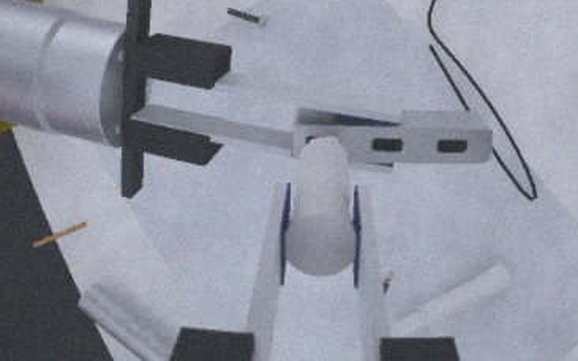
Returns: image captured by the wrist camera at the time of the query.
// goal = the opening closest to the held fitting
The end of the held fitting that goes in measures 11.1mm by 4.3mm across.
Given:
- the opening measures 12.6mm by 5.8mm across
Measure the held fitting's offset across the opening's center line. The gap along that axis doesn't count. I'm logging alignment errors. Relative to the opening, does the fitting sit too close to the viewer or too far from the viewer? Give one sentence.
It sits too close to the viewer.

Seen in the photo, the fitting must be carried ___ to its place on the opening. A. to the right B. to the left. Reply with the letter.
B

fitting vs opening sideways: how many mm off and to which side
1.1 mm, right

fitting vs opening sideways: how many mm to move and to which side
1.1 mm, left

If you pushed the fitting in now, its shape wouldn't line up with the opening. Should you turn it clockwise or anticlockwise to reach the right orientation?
Turn it clockwise.

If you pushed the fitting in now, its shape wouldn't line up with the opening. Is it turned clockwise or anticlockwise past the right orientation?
It's turned anticlockwise past it.

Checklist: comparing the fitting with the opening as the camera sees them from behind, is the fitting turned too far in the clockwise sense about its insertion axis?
No

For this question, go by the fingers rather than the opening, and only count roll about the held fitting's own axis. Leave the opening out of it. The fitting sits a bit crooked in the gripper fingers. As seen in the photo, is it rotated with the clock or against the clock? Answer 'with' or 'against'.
against

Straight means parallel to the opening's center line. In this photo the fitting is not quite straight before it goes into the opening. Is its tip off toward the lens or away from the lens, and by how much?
Away from the lens, 2°

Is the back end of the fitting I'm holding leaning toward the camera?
Yes.
